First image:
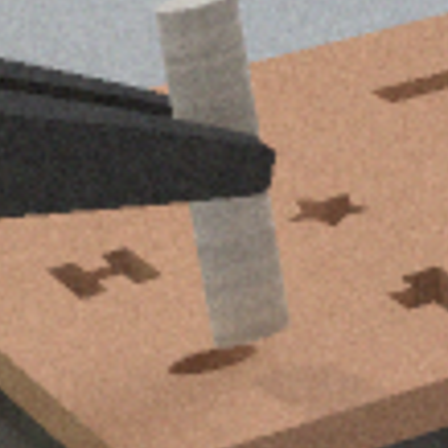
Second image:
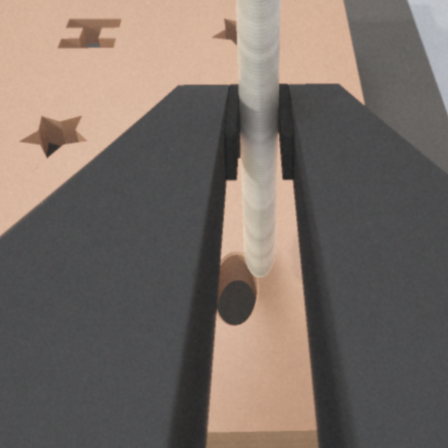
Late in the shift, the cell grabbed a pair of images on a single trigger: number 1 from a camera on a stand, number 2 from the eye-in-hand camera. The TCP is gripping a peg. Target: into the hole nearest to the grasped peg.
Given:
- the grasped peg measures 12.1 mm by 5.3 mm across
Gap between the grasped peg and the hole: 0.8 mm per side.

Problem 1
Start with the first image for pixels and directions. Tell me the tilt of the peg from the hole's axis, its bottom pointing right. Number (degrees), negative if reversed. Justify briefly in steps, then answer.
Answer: Bottom at [252, 333]
30 mm back along its center line: [219, 142]
If it were straight, that would be at [226, 140]
The difference has a component of 6.4 px left
At about 7.25 px/mm, that's 6.4 / 7.25 = 0.9 mm
Its rear end leans asin(0.9 / 30) = 2° that way, so its bottom points right
So: 2

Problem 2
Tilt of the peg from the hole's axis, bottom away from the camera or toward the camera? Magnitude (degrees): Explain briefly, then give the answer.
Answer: If it were straight, the peg would be seen about 65° from end-on
It's seen about 64° from end-on
Its rear end leans 65 - 64 = 1° toward the camera, so its bottom points away from the camera
So: Away, 1°

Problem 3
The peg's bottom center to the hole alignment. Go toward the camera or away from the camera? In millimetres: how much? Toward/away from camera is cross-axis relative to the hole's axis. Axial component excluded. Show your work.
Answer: The first image: bottom at [252, 333], hole at [212, 358]
The second image: bottom at [259, 246], hole at [235, 286]
Let g be the gap along the axis, d the offset away from the first image's camera, and s the offset to the right in the first image
s ≈ 6.1 mm
In the first image it looks 2.9 mm out along the axis: 0.9 g + 0.43 d = 2.9
In the second image it looks 4.3 mm across the axis (right is positive): -0.9 d + 0.44 s = 4.3
Solving: g = 4.1 mm, d = -1.8 mm
So: Away, 1.8 mm
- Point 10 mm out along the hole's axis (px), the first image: [203, 295]
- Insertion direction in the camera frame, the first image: [0.02, 0.86, 0.51]
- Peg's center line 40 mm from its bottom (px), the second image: [258, 47]
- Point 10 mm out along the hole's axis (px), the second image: [233, 247]
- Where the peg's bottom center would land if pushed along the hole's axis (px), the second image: [260, 262]
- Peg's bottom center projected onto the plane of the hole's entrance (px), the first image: [255, 358]
